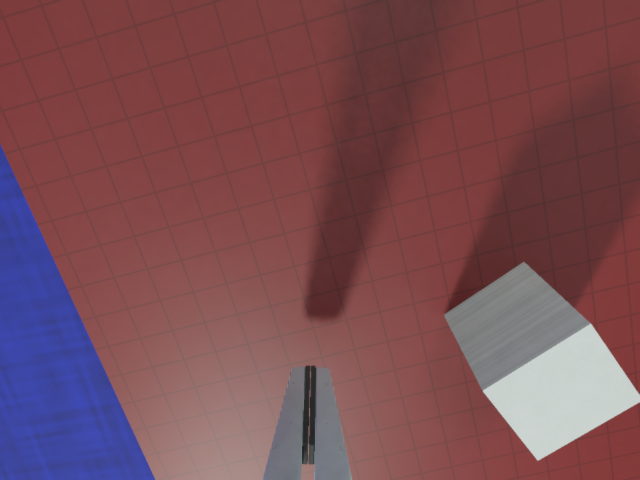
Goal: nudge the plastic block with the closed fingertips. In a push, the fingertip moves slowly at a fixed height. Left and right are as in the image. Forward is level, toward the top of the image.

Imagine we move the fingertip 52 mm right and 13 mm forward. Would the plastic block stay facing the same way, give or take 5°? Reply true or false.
false
